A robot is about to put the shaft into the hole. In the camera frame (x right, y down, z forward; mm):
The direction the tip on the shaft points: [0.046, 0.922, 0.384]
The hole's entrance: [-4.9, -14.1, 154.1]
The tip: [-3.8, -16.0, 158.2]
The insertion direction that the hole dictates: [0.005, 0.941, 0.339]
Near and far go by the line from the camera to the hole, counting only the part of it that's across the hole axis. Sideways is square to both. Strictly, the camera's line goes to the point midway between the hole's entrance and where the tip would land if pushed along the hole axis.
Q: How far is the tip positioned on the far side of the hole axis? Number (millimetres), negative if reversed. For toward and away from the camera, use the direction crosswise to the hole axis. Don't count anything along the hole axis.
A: 4
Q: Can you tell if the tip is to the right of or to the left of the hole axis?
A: right
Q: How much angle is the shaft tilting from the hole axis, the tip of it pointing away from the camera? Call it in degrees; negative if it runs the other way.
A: 2.7
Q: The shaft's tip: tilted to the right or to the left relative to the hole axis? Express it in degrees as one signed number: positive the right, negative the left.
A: 2.4
